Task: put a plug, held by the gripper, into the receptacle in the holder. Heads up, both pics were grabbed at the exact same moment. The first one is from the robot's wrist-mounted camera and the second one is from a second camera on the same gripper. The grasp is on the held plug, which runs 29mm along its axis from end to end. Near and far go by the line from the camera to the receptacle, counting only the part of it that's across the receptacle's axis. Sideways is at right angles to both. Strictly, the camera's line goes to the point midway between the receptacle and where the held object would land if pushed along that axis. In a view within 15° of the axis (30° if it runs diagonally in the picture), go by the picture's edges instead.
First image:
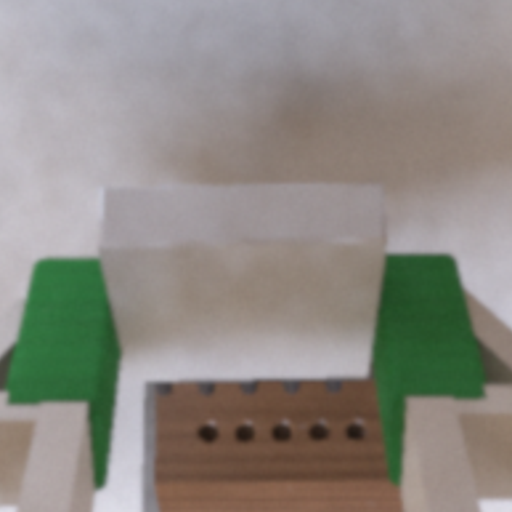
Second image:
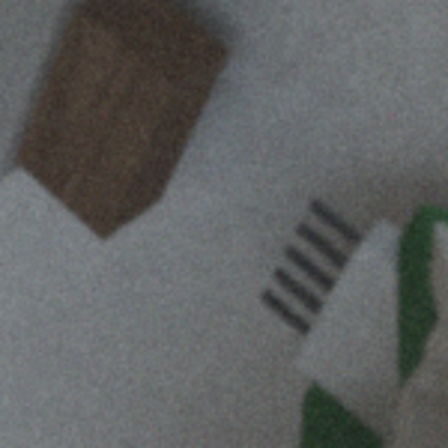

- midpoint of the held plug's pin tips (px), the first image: (249, 387)
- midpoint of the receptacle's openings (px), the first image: (282, 431)
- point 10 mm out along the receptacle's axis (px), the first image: (284, 390)
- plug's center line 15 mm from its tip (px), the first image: (245, 308)
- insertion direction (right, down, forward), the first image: [-0.01, 0.43, 0.90]
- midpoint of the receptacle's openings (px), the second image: (166, 147)
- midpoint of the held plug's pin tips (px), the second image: (286, 249)
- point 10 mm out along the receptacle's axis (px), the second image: (233, 203)
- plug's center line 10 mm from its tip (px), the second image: (361, 311)
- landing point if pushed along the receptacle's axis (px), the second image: (157, 139)
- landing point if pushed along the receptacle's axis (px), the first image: (249, 464)
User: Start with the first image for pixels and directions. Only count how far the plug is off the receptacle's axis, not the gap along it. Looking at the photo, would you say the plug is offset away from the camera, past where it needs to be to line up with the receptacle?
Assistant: No
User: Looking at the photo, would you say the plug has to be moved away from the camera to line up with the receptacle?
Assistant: Yes
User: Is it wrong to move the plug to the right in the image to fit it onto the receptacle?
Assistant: No
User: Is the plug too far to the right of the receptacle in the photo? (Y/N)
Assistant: N
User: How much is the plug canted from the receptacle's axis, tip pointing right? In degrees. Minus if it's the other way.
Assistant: 0.7
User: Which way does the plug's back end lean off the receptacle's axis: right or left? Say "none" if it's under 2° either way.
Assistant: none
